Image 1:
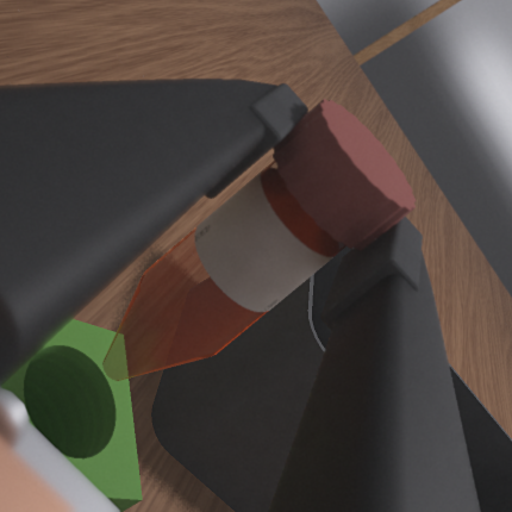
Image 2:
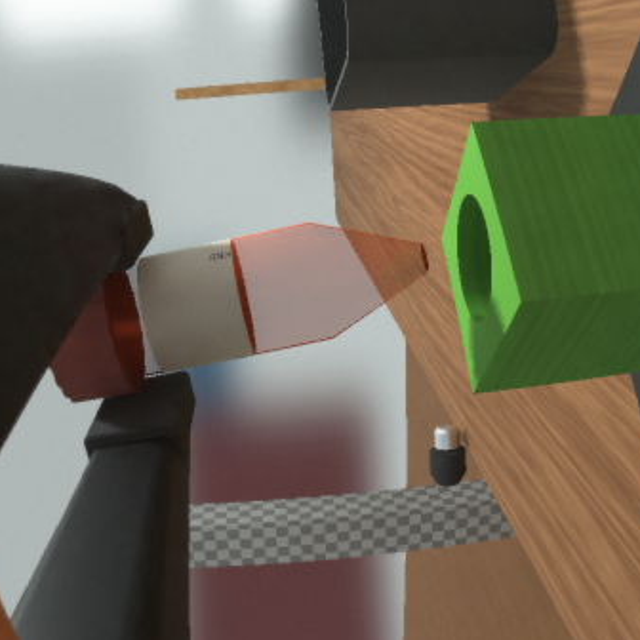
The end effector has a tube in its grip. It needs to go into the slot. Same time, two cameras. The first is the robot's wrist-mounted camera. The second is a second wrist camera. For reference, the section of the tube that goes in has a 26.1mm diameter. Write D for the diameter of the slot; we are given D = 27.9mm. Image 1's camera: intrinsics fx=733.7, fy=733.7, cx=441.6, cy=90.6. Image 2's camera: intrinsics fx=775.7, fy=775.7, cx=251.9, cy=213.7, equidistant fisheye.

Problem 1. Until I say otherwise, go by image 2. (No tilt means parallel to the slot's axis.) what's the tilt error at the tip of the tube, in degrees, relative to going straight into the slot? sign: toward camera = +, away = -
+2°
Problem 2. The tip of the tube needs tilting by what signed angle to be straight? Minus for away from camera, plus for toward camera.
-2°
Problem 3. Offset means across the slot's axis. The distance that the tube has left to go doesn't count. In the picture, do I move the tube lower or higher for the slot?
Move it lower in the picture.
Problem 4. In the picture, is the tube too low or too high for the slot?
It's too high in the picture.
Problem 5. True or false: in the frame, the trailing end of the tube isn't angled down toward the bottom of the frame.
False
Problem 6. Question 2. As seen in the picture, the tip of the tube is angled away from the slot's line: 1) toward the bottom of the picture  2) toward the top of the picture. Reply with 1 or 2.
2
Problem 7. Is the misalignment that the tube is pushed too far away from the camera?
Yes
